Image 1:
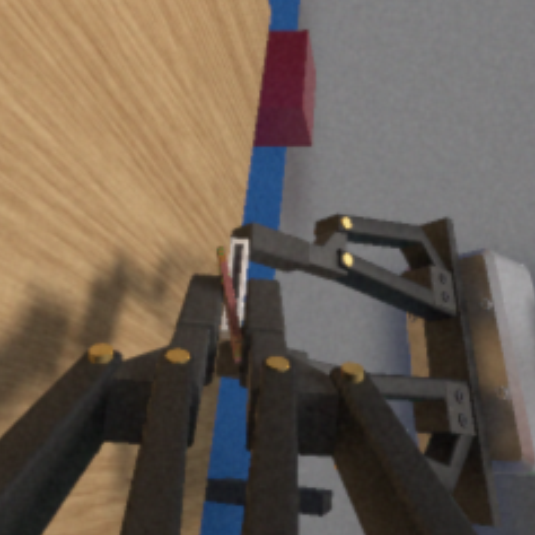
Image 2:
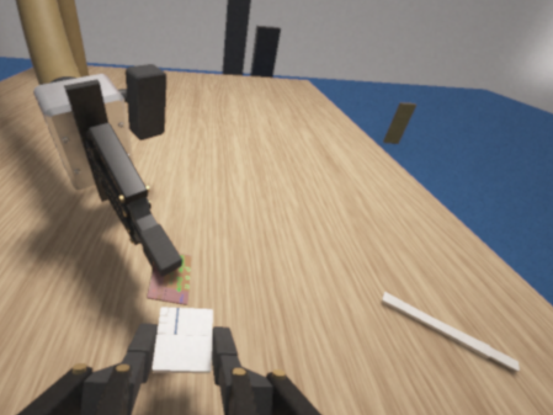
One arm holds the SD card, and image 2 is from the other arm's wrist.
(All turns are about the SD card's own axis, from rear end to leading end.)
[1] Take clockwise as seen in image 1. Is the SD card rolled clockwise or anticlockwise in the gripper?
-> Anticlockwise
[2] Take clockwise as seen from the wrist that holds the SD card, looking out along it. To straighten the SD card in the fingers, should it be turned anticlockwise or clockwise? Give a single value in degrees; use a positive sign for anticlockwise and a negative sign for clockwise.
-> -19
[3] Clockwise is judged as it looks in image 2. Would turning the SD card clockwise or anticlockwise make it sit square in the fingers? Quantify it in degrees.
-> 19° anticlockwise
